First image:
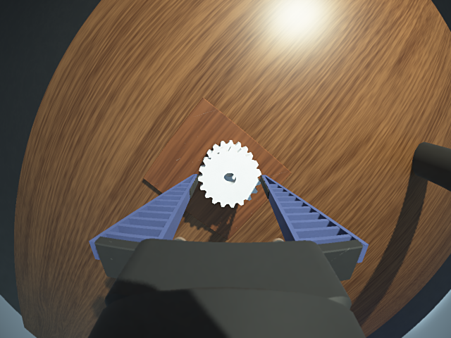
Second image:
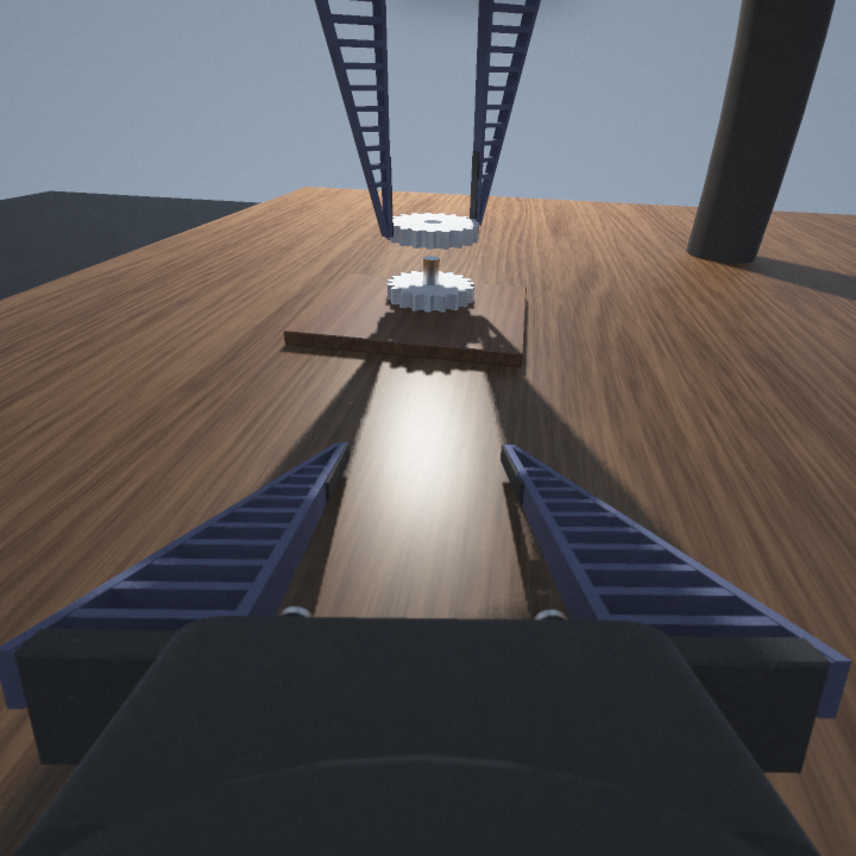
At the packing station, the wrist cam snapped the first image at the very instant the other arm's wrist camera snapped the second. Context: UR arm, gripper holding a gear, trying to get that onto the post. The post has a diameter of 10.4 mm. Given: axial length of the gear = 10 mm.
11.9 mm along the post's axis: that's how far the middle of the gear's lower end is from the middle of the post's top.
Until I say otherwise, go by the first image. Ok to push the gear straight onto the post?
Yes. It's lined up and straight, so push it straight on.
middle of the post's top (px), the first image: [229, 171]
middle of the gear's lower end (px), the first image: [229, 175]
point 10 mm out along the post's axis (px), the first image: [229, 174]
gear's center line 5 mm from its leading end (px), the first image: [229, 177]
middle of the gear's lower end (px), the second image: [432, 238]
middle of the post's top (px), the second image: [431, 257]
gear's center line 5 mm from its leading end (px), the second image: [432, 229]
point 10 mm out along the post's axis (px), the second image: [431, 241]
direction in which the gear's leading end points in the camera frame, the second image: [-0.02, 0.83, 0.55]
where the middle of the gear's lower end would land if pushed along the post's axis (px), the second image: [431, 258]
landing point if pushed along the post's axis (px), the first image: [229, 172]
